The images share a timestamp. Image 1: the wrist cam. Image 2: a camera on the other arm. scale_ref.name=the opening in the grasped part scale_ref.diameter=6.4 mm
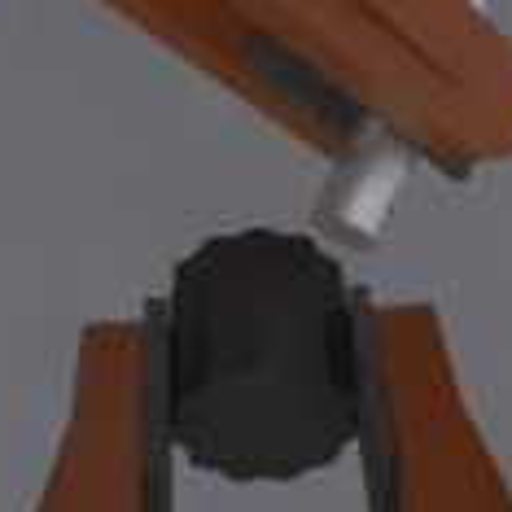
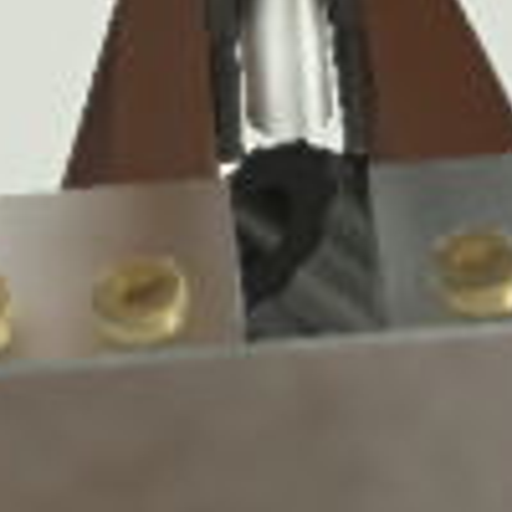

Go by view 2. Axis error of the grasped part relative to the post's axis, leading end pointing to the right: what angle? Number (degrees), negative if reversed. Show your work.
Leading end at (256, 226)
10 mm back along its center line: (347, 294)
If it were straight, that would be at (265, 327)
The difference has a component of 84.1 px to the right
At about 13.86 px/mm, that's 84.1 / 13.86 = 6.1 mm
Its tail end leans asin(6.1 / 10) = 38° that way, so its leading end points to the left
=> -38
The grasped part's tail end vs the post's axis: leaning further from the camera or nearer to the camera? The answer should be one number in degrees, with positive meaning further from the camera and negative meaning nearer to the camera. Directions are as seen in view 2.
3
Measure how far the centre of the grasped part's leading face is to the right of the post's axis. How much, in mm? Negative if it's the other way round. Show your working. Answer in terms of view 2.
Leading end at (256, 226), post at (289, 109)
Gap along the axis ≈ 7.5 mm
Pushed straight on, it lands at (249, 145)
Its miss has a component of 42.9 px to the left
Scale that way ≈ 14.62 px/mm
Offset = 42.9 / 14.62 = 2.9 mm
=> -2.9
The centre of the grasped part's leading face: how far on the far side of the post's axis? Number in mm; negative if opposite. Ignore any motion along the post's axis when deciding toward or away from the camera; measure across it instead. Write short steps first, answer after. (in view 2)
View 2: leading end at (256, 226), post at (289, 109)
View 1: leading end at (256, 289), post at (342, 232)
Let g be the gap along the axis, d the offset away from view 2's camera, and s the offset to the right in view 2
s ≈ -2.9 mm
In view 2 it looks 7.7 mm out along the axis: 0.75 g - 0.66 d - 0.01 s = 7.7
In view 1 it looks 7.3 mm out along the axis: 0.95 g + 0.18 d - 0.26 s = 7.3
Solving: g = 7.5 mm, d = -3.1 mm
=> -3.1
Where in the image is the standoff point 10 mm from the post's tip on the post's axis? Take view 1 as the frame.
(291, 338)
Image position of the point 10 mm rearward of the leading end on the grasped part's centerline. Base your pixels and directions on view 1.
(262, 385)
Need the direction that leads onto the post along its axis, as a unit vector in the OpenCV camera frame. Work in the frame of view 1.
[0.44, -0.84, 0.32]
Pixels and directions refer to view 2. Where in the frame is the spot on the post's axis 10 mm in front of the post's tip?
(297, 215)
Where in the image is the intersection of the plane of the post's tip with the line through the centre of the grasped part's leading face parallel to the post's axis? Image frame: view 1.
(294, 211)
